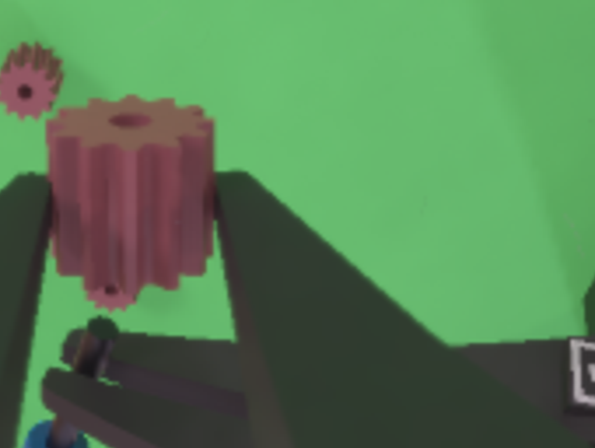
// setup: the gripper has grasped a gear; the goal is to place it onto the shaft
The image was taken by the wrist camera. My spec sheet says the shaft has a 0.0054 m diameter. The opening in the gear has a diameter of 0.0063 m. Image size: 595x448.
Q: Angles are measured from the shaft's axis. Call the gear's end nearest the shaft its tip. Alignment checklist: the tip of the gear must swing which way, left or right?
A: left

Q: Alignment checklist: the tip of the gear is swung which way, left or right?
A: right

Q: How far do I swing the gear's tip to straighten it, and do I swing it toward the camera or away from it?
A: 12°, away from the camera

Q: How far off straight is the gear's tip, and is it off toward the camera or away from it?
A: 12°, toward the camera
